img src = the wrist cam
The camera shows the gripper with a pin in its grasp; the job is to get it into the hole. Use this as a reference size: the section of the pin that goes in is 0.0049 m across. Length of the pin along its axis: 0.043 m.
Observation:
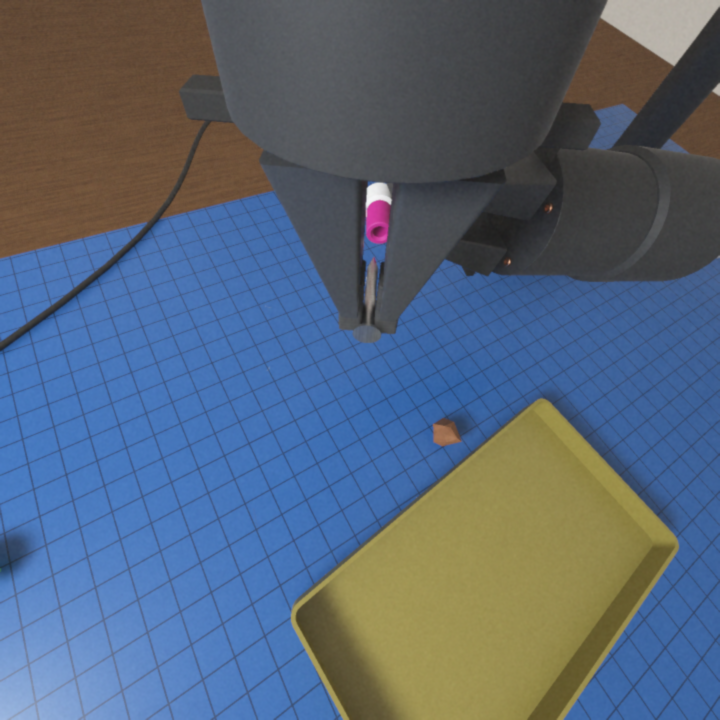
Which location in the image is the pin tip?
(373, 257)

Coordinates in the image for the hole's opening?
(379, 233)

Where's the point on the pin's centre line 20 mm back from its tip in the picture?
(370, 290)

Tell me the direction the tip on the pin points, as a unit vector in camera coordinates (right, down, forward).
[0.09, -0.84, 0.54]

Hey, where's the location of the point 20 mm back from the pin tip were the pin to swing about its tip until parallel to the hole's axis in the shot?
(373, 292)

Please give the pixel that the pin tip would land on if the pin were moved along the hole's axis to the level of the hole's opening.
(373, 239)

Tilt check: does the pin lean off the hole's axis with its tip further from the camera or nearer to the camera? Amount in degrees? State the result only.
3 degrees further

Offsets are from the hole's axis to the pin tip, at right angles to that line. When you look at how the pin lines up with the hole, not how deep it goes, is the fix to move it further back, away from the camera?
No

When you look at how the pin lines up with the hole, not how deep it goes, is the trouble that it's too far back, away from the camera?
Yes

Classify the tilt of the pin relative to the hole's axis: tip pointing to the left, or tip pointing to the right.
Right

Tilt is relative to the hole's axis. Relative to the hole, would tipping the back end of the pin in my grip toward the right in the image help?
Yes
